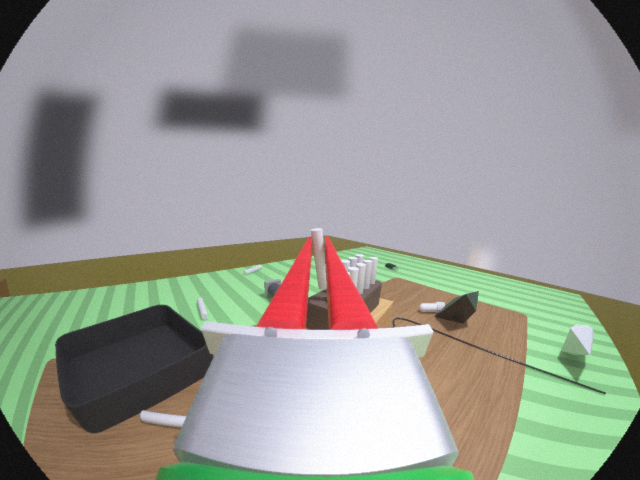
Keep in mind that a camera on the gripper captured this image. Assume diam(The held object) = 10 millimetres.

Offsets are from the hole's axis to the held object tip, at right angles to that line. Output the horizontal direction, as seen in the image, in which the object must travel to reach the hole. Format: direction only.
right
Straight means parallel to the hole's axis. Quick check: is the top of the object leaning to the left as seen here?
Yes.
